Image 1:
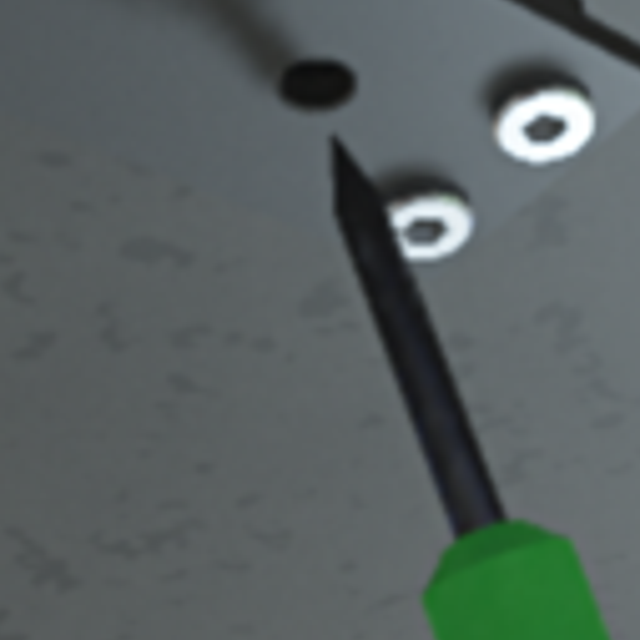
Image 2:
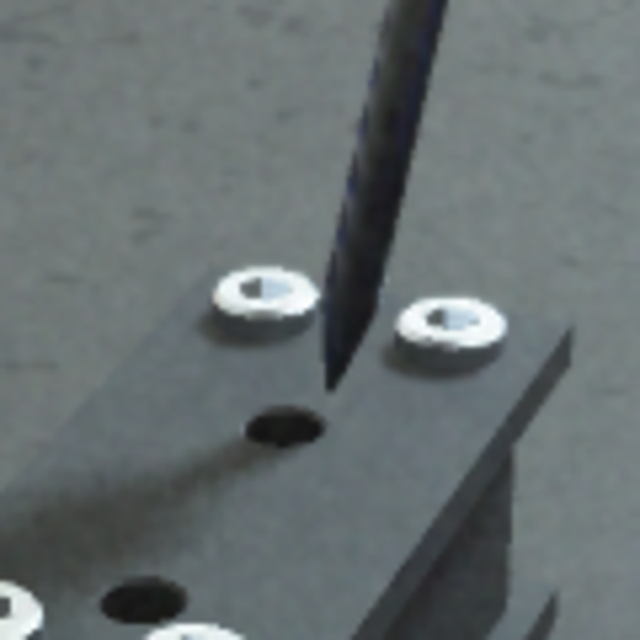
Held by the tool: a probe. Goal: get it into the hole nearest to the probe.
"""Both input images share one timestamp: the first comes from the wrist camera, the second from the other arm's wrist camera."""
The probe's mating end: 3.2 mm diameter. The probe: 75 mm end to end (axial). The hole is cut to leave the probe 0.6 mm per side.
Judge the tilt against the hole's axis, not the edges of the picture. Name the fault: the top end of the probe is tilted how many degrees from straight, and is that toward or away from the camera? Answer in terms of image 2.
17.8 degrees away from the camera
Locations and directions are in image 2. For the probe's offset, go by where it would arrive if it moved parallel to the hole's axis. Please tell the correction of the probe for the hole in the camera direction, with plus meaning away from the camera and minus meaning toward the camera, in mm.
-1.6 mm
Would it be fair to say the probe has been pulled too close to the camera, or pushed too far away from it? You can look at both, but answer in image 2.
pushed
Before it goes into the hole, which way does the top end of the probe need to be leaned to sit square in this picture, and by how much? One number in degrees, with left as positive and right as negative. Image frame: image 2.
11.5°
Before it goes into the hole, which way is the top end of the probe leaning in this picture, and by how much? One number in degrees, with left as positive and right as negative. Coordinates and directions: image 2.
-11.5°
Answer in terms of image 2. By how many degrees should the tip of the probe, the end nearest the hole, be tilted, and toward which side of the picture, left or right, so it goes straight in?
11.5° to the right
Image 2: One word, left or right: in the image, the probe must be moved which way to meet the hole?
left
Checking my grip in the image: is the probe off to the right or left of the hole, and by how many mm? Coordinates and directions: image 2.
Right, 2.5 mm
